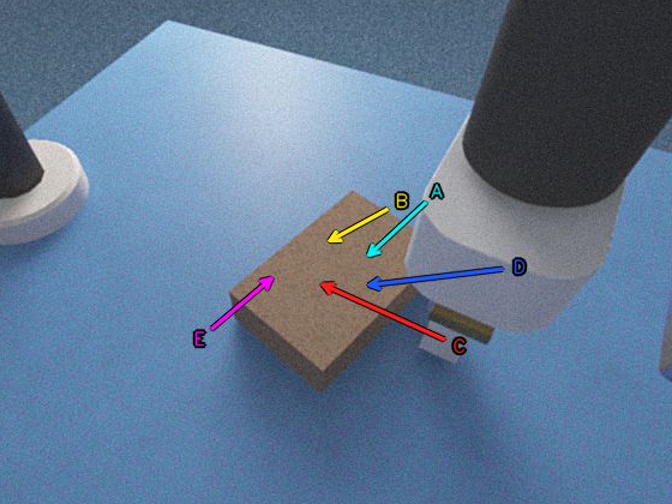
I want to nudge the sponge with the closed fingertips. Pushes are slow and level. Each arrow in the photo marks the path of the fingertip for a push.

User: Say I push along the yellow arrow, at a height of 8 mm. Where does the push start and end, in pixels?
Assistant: From [386, 209] to [330, 240]

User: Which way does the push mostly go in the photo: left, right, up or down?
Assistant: left

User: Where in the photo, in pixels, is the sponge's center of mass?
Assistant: [337, 283]

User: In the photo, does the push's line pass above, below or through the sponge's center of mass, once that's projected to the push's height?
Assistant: Above it

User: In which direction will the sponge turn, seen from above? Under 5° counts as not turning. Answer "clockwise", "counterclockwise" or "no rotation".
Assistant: counterclockwise
